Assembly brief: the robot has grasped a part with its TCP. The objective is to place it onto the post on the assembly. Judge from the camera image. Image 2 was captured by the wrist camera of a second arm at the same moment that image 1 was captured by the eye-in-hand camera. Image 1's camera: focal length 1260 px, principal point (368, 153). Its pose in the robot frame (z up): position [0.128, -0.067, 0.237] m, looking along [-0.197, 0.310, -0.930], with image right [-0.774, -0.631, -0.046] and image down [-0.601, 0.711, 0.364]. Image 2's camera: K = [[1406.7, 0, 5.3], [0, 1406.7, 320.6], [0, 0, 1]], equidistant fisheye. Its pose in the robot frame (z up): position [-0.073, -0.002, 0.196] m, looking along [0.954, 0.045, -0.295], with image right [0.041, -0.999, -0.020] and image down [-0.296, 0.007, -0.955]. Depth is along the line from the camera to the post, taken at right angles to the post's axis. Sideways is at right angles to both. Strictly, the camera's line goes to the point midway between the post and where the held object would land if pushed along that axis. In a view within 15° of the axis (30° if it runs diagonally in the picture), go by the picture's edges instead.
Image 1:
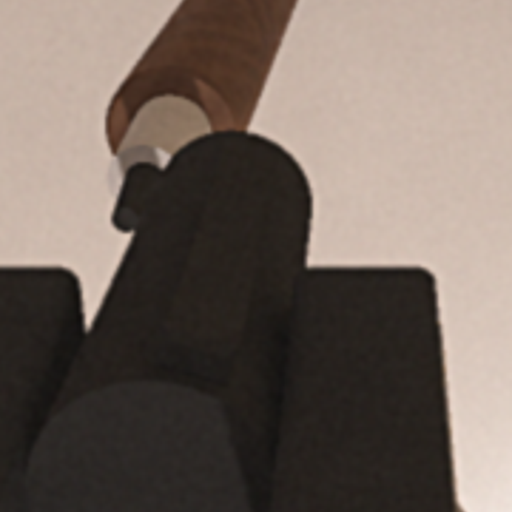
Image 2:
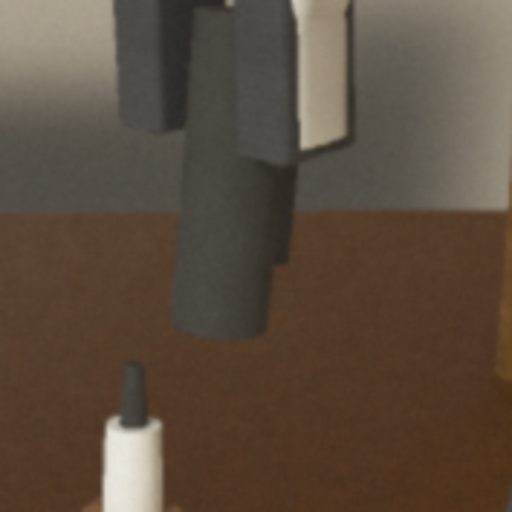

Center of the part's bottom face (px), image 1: (234, 203)
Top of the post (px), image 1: (124, 220)
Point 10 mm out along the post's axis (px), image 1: (98, 268)
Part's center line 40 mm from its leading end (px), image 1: (162, 457)
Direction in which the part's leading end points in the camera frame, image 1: [0.00, -0.32, 0.95]
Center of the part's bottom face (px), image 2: (218, 325)
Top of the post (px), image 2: (134, 363)
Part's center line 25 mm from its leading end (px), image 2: (234, 147)
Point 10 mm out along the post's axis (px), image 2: (134, 296)
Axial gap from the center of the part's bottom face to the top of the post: 7.4 mm
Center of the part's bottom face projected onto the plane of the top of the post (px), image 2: (217, 376)
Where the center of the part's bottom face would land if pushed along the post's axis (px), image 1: (246, 171)
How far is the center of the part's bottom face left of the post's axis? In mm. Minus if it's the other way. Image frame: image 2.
-11.8
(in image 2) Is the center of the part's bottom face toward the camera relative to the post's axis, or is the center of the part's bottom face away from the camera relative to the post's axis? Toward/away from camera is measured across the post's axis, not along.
Toward
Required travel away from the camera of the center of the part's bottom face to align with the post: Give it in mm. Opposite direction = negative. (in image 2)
+4.8
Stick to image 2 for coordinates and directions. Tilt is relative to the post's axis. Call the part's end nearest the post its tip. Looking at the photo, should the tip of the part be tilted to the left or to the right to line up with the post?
To the right.
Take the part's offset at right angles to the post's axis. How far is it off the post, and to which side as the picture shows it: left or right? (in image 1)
8.3 mm to the right
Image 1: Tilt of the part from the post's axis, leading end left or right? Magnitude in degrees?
Left, 1°
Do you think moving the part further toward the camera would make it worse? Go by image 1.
Yes
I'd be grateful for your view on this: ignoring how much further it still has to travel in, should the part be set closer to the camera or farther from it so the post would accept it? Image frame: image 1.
farther
